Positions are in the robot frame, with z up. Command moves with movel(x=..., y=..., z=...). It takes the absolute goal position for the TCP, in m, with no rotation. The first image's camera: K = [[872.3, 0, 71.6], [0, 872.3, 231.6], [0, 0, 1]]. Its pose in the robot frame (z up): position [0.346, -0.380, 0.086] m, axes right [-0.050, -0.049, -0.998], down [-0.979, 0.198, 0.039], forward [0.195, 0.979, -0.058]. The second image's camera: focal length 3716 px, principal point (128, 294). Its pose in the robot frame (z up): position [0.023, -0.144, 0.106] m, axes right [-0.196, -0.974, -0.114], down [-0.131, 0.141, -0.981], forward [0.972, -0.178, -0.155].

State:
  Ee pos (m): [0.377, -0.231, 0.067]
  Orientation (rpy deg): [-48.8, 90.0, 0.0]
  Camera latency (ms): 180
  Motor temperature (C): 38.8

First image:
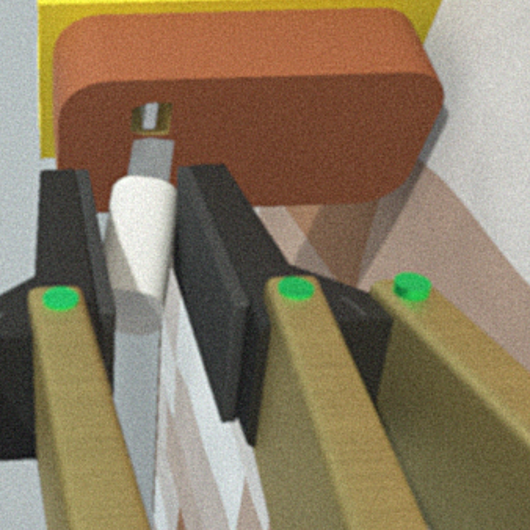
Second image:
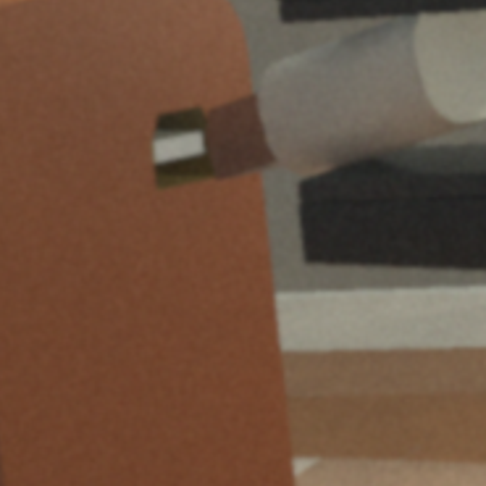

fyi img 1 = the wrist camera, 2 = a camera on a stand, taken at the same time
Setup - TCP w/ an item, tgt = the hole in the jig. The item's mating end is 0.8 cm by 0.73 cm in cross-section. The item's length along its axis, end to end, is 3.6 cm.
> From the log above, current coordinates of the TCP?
[0.377, -0.231, 0.067]
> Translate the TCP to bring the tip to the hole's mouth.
movel(x=0.385, y=-0.227, z=0.066)
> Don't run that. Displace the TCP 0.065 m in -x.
movel(x=0.312, y=-0.231, z=0.067)
